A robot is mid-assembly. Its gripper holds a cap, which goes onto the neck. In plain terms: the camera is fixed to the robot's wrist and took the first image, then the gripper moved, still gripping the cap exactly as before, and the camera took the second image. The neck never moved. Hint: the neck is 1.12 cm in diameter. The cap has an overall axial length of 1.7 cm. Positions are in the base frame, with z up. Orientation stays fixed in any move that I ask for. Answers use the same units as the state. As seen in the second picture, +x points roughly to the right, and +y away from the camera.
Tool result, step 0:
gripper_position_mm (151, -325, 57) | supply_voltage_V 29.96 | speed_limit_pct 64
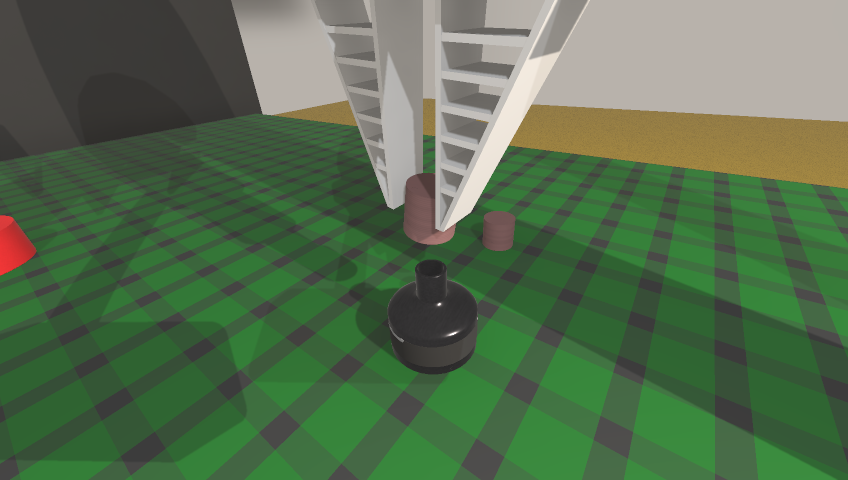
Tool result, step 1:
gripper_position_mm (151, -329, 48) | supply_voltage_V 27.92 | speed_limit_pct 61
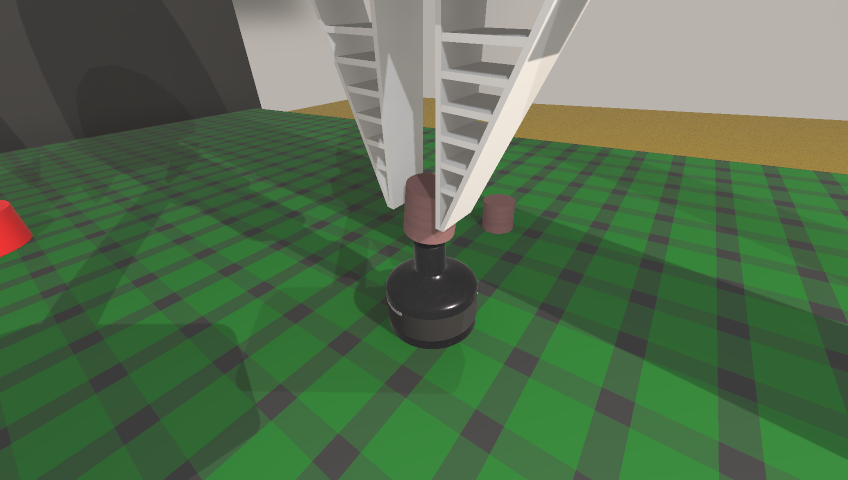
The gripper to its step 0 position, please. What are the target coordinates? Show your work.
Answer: Now at (151, -329, 48)
Move by (0, 4, 9)
x: 151 + 0 = 151
y: -329 + 4 = -325
z: 48 + 9 = 57
=> (151, -325, 57)

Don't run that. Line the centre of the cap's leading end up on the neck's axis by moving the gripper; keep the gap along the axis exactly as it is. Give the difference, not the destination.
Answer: (0, 0, 0)

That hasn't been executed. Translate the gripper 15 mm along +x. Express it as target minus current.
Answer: (15, 0, 0)
